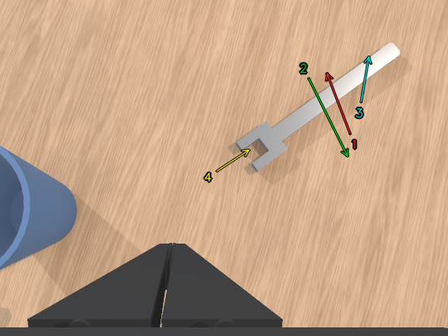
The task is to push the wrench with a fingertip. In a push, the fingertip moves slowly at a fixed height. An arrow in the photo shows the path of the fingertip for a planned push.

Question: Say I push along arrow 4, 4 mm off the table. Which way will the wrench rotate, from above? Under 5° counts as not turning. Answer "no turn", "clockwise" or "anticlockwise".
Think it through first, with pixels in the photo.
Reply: The push goes from [216, 171] to [248, 150].
In the photo, it goes mostly right.
The center of mass is at [315, 107].
The push's line passes through the center of mass.
Pushing right, through the center of mass, slides it with almost no turn.
Answer: no turn
